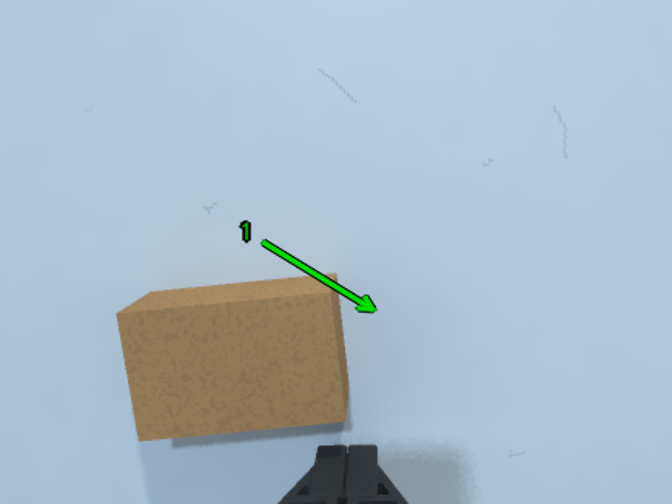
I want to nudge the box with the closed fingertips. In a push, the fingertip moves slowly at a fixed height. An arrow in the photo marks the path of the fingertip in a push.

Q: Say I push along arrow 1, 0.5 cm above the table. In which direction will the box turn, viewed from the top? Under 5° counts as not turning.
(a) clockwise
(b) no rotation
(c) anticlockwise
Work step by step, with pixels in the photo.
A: The push goes from (264, 242) to (372, 309).
In the photo, it goes mostly right.
The center of mass is at (242, 352). Projected to the push's height, it's at (248, 344).
The push's line passes above the center of mass.
Pushing right, above the center of mass, turns it clockwise.
Answer: a
